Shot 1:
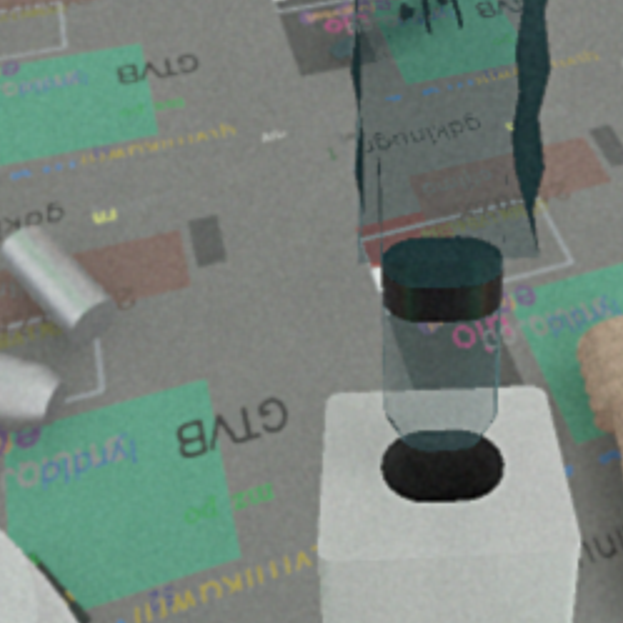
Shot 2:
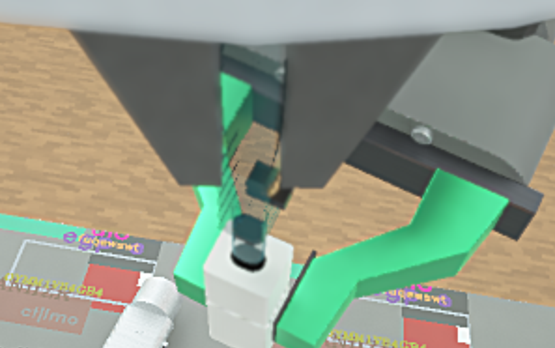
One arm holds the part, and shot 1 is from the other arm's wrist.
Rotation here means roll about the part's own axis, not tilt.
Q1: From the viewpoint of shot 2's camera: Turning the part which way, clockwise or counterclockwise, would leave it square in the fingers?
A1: counterclockwise
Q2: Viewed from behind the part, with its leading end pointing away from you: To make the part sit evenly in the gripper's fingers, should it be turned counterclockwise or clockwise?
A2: counterclockwise
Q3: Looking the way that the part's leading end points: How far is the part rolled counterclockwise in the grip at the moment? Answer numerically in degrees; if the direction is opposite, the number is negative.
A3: -24
